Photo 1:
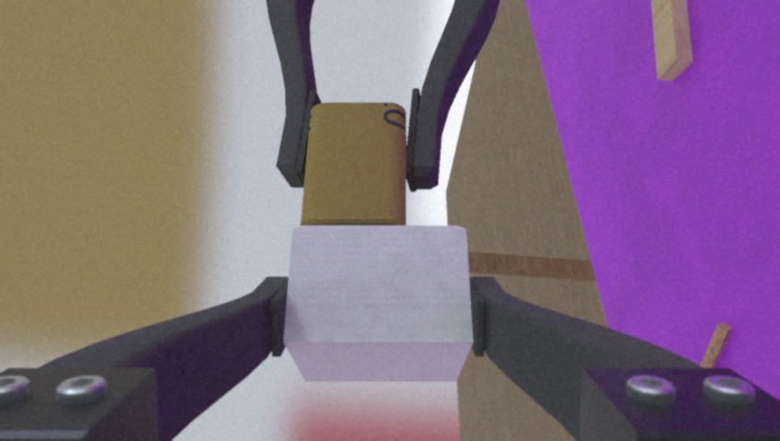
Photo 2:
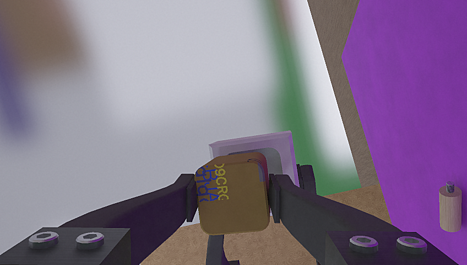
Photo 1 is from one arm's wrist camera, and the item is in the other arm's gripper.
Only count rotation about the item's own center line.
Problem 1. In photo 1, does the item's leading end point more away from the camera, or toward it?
toward

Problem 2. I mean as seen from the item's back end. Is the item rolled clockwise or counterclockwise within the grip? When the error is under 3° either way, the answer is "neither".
counterclockwise

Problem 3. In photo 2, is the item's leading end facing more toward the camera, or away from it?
away

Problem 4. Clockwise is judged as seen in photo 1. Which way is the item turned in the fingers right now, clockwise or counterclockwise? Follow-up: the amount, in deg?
7° clockwise
